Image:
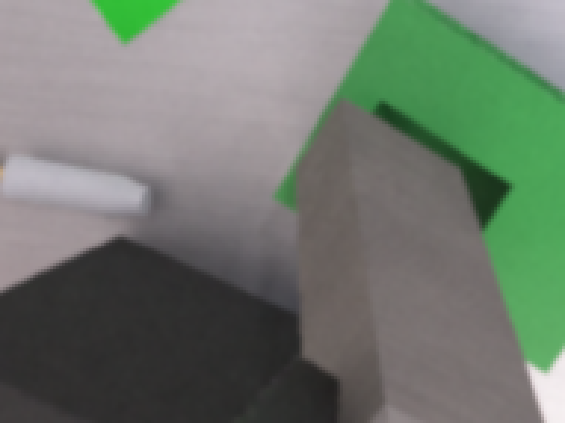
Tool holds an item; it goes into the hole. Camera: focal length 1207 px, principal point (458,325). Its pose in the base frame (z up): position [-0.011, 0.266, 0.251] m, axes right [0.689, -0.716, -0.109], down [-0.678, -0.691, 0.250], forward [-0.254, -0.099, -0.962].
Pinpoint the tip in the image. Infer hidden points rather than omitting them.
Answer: (378,165)

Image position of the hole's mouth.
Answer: (419,185)

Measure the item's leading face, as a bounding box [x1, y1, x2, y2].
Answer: [303, 102, 451, 224]

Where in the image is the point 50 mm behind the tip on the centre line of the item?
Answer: (401,289)

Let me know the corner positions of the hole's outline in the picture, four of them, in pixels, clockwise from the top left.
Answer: (380,98), (513,185), (458,270), (328,185)

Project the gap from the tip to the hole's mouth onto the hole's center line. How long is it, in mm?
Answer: Hard to tell from nearly end-on: about 0 to 17 mm. A side view would settle it.

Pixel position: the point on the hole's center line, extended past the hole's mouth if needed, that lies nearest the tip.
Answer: (415,190)

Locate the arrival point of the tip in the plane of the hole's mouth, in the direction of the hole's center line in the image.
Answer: (383,161)

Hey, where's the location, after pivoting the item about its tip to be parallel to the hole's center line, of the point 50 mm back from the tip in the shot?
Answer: (321,206)

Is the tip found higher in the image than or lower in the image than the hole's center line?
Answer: Higher

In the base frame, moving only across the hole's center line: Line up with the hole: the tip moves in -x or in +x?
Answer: +x

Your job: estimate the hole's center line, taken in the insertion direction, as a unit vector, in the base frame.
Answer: [0.00, 0.00, -1.00]

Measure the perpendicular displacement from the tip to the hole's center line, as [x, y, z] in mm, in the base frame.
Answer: [1.7, -8.4, 0.0]

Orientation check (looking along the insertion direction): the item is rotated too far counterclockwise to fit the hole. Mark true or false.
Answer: False

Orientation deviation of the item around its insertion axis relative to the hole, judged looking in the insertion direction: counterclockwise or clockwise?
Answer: clockwise

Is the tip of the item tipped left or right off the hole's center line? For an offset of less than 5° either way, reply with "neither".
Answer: Left

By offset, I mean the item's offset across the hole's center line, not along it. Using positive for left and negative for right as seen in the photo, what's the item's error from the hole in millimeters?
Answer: +7.2 mm

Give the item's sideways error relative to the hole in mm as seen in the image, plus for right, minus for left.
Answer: -7.2 mm

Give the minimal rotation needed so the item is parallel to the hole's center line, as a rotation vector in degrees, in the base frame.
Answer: [-21, 2, 0]

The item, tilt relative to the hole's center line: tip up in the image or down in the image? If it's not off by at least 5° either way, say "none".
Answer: Up

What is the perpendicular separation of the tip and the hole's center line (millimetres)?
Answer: 8.6 mm
